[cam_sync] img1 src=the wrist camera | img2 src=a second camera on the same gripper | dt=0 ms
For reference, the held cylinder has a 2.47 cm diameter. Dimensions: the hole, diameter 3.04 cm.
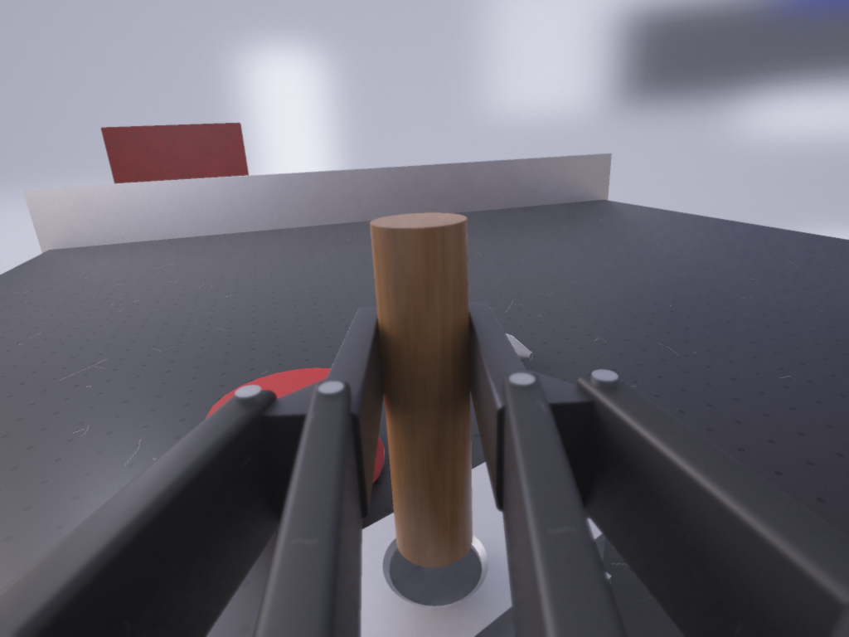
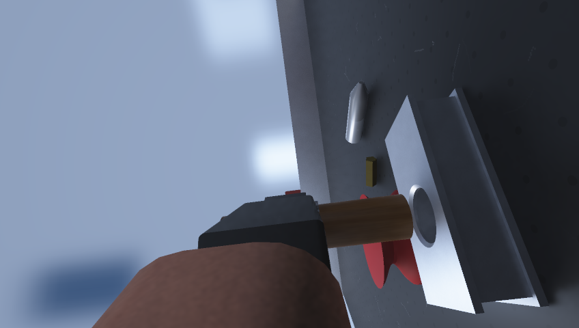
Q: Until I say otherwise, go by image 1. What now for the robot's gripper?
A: It's lined up and straight, so guide it straight in.
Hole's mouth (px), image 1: [435, 560]
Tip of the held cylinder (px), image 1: [434, 536]
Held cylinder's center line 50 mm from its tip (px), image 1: [427, 399]
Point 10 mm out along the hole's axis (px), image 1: [434, 536]
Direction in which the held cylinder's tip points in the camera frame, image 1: [0.05, 0.94, 0.34]
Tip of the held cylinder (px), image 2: [404, 216]
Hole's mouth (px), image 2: [421, 215]
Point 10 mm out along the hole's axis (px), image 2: [402, 217]
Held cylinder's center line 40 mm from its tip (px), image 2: [332, 224]
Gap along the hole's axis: 8.7 mm
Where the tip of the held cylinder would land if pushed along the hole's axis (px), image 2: [420, 214]
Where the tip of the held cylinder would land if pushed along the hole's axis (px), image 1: [435, 557]
